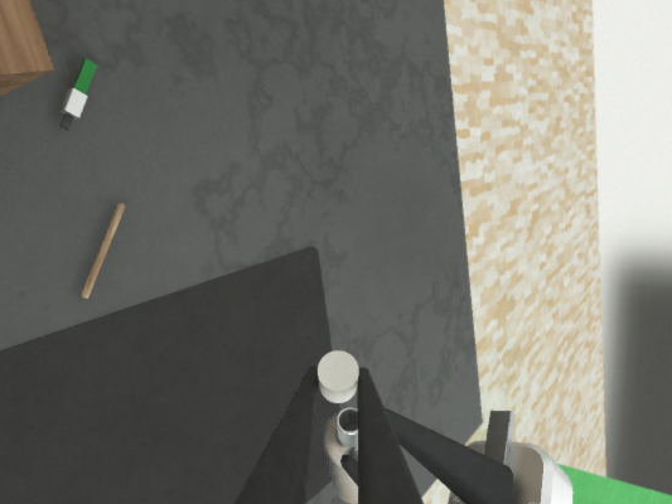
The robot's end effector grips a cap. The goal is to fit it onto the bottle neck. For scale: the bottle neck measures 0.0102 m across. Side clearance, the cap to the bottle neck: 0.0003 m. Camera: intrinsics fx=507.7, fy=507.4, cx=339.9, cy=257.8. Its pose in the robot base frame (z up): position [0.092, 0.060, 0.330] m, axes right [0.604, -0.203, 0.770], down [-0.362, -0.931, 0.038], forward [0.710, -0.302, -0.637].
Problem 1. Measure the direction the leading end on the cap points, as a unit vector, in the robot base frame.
[0.46, -0.70, -0.55]
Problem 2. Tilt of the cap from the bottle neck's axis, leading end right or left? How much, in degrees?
left, 2°
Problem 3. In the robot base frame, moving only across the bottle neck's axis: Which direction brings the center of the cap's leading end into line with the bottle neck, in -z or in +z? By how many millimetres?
+z, 9.0 mm
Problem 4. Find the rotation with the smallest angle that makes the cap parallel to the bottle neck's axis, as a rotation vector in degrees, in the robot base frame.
[-7, 0, -6]
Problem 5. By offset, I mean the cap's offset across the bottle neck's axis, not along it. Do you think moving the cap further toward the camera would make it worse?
No
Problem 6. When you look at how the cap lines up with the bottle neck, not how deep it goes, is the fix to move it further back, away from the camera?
No
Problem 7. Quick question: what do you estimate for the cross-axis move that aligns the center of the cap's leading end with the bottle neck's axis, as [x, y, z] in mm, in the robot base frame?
[-7.2, -8.4, 9.0]
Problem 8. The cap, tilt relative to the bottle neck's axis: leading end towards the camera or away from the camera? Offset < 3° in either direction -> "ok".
away
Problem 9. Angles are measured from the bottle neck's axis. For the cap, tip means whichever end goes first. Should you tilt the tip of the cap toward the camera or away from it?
toward
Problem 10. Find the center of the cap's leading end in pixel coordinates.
(338, 384)
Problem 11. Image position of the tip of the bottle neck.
(350, 420)
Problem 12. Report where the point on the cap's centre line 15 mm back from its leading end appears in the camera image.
(338, 373)
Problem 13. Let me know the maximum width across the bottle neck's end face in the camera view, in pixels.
28 px
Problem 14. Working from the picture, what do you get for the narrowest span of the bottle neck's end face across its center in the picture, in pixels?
27 px
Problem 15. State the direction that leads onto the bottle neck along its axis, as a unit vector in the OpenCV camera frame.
[0.05, 0.60, 0.80]
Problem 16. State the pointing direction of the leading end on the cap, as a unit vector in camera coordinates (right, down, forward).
[0.00, 0.47, 0.88]
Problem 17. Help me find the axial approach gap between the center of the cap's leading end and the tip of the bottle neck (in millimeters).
1.3 mm
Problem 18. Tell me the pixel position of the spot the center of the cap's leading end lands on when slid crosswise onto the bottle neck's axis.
(350, 419)
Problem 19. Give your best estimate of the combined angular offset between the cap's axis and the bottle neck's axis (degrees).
9°
